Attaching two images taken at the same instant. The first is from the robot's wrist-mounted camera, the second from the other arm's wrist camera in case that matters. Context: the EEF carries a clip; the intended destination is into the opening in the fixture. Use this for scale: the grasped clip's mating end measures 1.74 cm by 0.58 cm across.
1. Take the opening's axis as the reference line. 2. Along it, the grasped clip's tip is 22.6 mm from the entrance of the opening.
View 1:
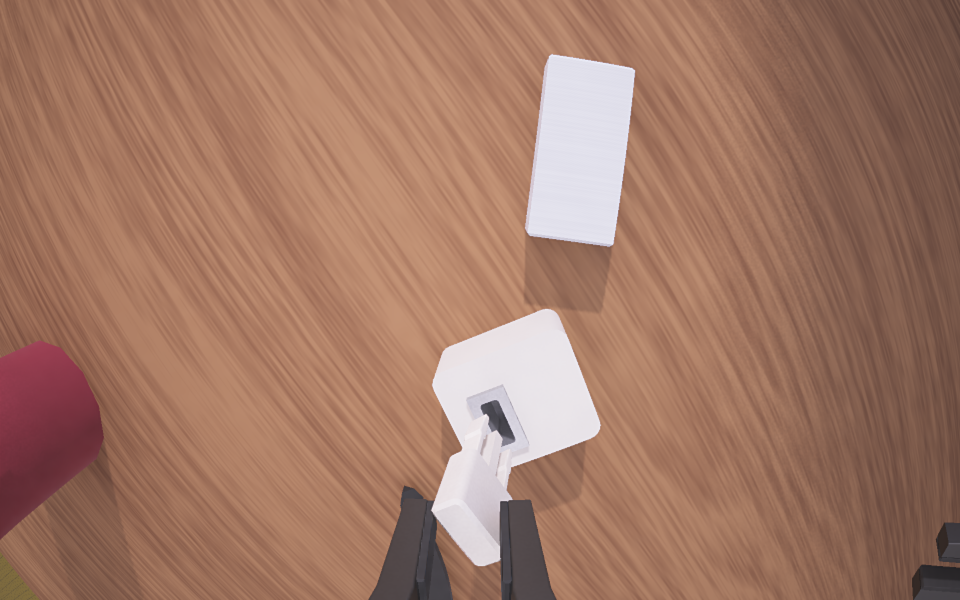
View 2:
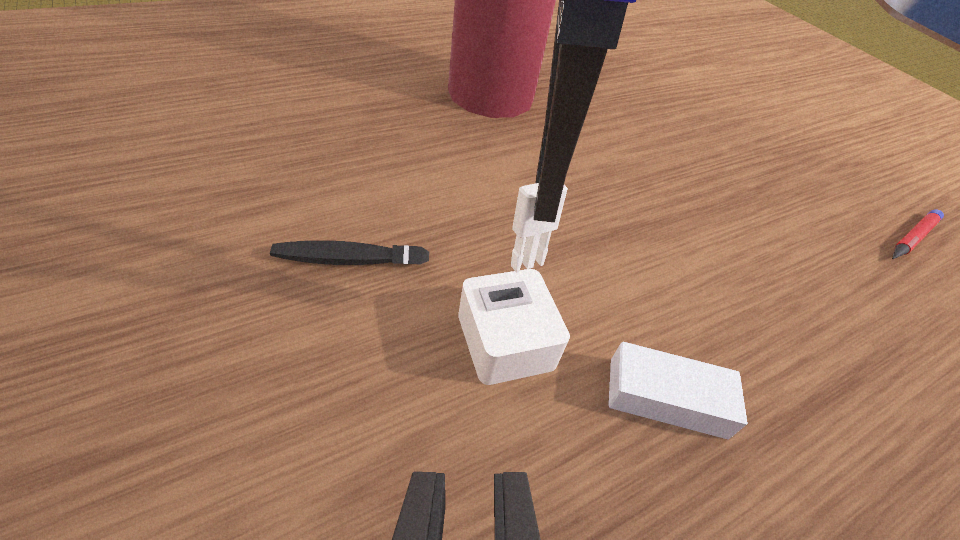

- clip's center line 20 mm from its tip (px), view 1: [483, 474]
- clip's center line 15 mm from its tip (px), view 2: [532, 242]
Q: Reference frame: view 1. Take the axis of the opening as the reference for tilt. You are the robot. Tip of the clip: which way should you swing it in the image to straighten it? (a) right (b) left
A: b
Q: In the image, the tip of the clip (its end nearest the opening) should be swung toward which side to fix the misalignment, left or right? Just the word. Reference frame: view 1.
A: left
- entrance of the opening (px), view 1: [498, 423]
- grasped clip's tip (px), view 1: [491, 437]
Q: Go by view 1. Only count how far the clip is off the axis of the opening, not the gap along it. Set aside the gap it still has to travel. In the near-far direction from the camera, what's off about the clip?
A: It's too near the camera.
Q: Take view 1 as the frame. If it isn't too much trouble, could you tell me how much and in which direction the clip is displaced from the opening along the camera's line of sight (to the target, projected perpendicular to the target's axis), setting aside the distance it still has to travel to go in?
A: 6.8 mm toward the camera
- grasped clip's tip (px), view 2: [527, 265]
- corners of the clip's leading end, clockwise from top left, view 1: [470, 421], [486, 414], [512, 452], [496, 459]
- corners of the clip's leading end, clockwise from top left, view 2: [510, 265], [537, 258], [543, 265], [516, 272]
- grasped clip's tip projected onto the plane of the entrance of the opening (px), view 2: [519, 293]
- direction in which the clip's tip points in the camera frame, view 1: [0.14, -0.26, 0.96]
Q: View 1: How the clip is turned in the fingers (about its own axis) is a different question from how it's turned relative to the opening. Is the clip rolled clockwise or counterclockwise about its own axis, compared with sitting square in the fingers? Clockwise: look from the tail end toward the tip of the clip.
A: counterclockwise
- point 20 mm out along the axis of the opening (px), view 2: [512, 269]
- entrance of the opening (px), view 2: [505, 294]
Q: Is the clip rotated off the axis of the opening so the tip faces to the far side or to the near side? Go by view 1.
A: near side
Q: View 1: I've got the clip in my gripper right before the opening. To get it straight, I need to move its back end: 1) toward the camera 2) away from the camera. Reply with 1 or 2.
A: 1
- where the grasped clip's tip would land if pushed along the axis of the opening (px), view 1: [492, 406]
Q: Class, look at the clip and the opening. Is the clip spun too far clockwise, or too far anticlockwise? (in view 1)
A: anticlockwise
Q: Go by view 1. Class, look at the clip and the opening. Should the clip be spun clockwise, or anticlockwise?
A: clockwise
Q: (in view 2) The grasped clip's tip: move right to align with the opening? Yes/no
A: no
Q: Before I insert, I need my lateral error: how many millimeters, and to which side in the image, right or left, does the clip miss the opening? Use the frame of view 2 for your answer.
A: 6.5 mm, right
